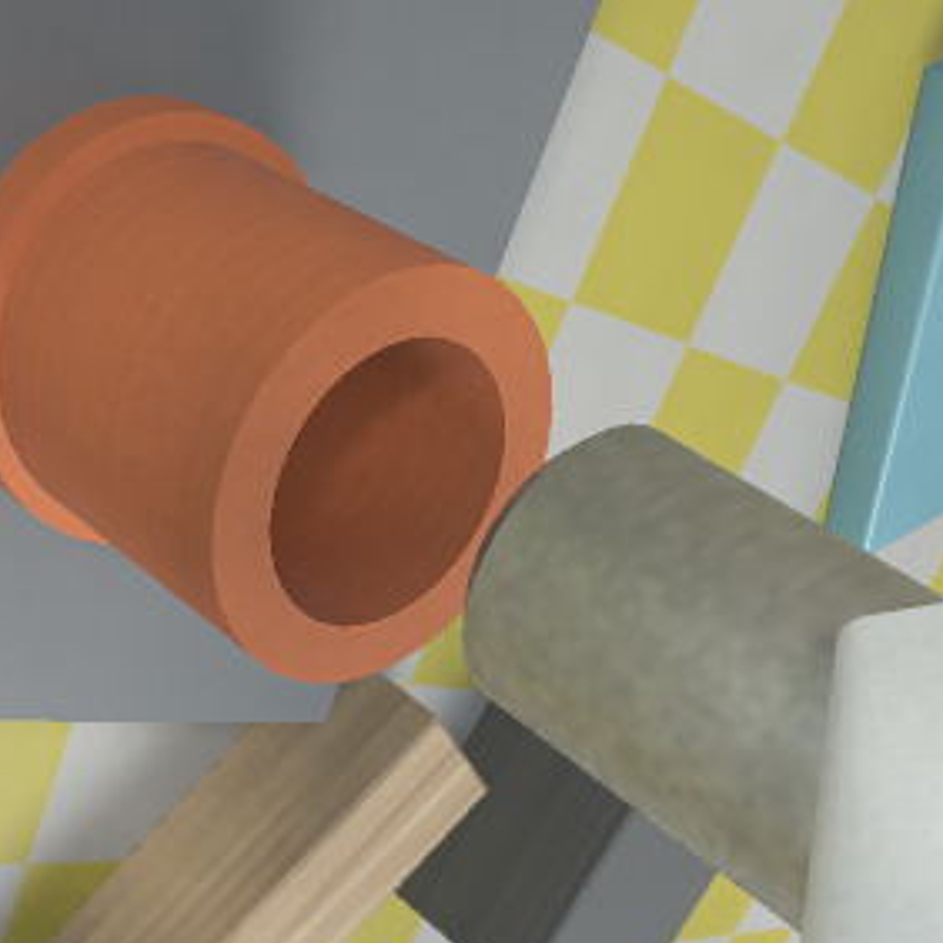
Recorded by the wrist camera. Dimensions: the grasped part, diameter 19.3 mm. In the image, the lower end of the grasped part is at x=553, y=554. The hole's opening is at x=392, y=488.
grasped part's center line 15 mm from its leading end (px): x=732, y=674
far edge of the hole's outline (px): x=472, y=538
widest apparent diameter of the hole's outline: 312 px
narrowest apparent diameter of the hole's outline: 203 px
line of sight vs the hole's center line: 48°
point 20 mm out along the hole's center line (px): x=587, y=612
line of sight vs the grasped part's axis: 58°
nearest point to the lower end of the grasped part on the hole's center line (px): x=566, y=599
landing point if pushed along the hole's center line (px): x=374, y=443
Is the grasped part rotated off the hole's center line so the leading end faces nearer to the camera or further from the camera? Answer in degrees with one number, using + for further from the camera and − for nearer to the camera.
-3
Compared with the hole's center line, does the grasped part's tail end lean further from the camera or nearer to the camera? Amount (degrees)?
further, 3°
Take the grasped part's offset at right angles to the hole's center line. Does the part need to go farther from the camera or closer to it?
Farther from the camera, by 4.0 mm.
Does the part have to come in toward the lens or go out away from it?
out
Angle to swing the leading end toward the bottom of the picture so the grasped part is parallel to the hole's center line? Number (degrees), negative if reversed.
2
